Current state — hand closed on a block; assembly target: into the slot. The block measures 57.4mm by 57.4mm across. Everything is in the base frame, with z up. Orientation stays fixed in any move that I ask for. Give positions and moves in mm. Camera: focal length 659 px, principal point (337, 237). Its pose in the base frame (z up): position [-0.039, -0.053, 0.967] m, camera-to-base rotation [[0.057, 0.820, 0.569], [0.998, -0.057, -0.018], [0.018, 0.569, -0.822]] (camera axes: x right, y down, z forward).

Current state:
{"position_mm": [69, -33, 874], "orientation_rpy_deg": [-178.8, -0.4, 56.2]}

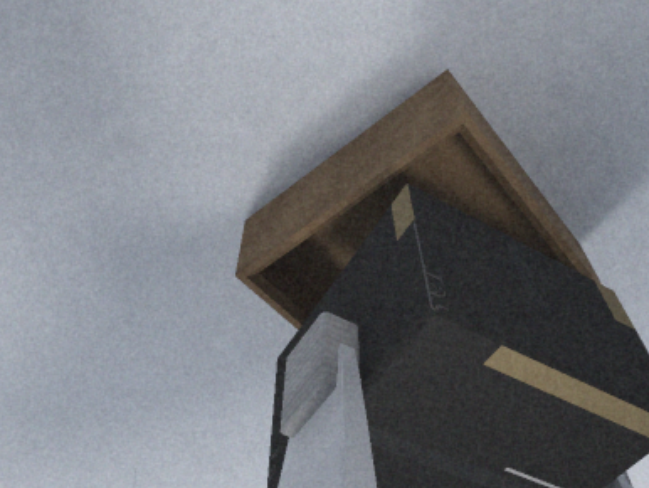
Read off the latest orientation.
[-178.8, -0.4, 56.2]

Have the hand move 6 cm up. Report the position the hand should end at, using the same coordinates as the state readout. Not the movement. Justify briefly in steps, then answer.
Now at [69, -33, 874]
Move by [0, 0, 60]
x: 69 + 0 = 69
y: -33 + 0 = -33
z: 874 + 60 = 934
Answer: [69, -33, 934]

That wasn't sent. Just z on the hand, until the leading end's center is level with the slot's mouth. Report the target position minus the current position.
[0, 0, -7]
